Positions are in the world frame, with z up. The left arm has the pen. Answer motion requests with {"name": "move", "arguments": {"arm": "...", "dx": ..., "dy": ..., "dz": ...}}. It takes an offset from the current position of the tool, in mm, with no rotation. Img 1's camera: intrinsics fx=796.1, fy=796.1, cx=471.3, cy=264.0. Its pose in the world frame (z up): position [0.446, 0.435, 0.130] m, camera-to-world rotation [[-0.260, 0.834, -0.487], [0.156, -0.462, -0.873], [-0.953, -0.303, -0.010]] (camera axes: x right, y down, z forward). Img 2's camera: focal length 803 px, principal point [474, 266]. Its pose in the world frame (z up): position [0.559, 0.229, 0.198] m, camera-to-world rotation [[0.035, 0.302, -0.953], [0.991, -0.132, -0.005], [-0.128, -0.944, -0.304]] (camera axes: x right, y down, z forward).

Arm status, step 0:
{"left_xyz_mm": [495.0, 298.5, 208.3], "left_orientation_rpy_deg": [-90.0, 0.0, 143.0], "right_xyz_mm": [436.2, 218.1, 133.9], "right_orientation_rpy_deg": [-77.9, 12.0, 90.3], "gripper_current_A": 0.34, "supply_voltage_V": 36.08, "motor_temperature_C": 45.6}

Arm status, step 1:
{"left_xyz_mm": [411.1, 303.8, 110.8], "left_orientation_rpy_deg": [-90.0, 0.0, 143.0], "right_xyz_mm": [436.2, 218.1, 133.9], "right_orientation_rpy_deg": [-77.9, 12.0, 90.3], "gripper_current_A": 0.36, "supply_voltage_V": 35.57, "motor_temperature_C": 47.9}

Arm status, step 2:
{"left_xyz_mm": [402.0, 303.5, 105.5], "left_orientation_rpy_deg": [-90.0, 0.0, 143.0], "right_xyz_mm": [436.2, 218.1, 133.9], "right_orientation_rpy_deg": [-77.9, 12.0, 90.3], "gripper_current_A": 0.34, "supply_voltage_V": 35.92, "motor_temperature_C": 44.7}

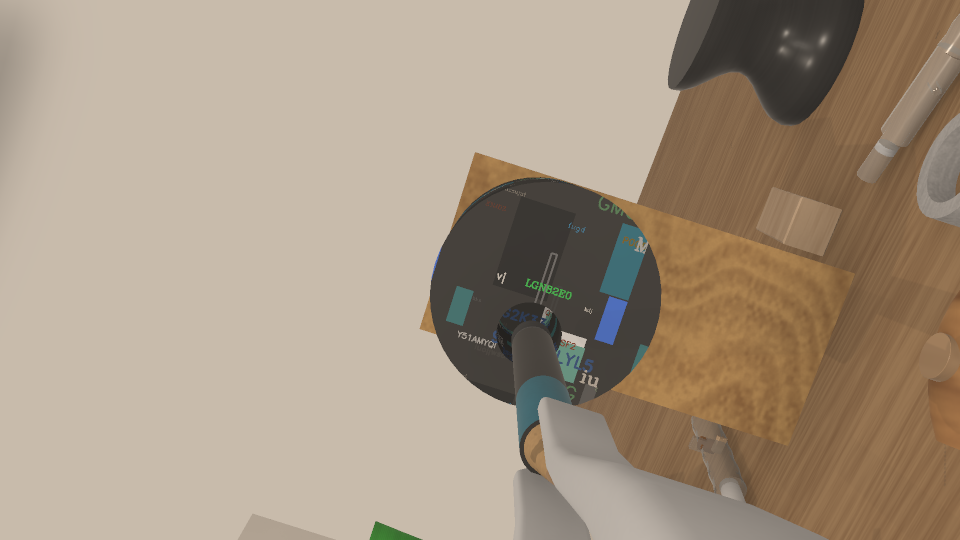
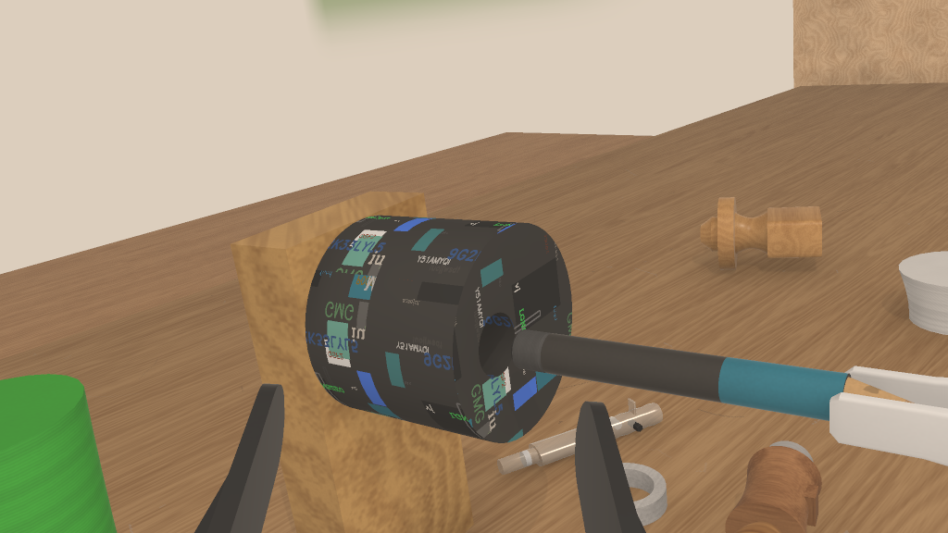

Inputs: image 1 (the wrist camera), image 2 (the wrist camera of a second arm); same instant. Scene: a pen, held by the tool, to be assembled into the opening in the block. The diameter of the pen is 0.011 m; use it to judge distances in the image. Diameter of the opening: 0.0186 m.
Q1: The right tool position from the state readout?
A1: [436.2, 218.1, 133.9]

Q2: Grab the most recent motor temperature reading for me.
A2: 44.7 C

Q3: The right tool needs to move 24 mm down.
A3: {"name": "move", "arguments": {"arm": "right", "dx": 0.0, "dy": 0.0, "dz": -24.0}}
